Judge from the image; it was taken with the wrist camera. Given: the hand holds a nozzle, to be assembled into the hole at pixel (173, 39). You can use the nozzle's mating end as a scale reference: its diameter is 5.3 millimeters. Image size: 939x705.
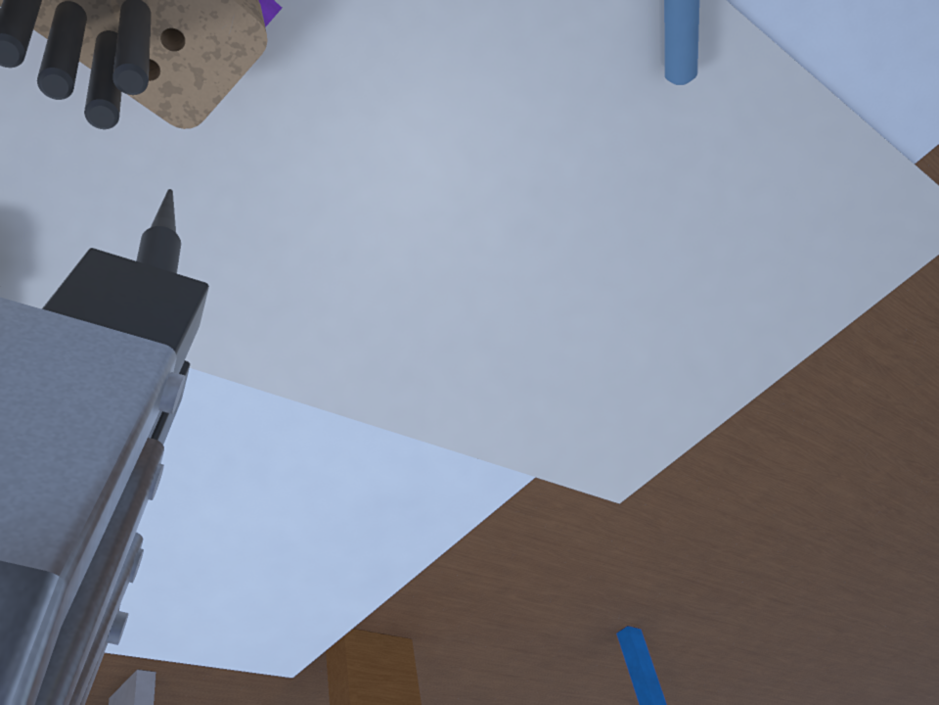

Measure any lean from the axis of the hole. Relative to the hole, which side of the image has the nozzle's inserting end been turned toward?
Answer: Right
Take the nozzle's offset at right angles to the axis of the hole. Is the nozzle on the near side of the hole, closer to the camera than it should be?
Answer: No
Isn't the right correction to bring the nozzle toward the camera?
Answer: Yes
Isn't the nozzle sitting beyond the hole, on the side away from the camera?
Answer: Yes
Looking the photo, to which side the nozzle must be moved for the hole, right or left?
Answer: Right
